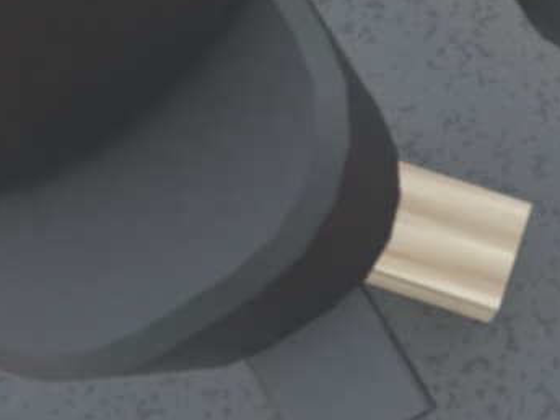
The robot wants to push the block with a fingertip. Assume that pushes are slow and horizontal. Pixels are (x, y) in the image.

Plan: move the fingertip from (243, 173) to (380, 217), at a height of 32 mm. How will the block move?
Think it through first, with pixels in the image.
In the image, it goes mostly right.
The center of mass is at (428, 240). Projected to the push's height, it's at (428, 233).
The push's line passes through the center of mass.
Pushing right, through the center of mass, slides it with almost no turn.
Answer: It slides along with almost no turn.
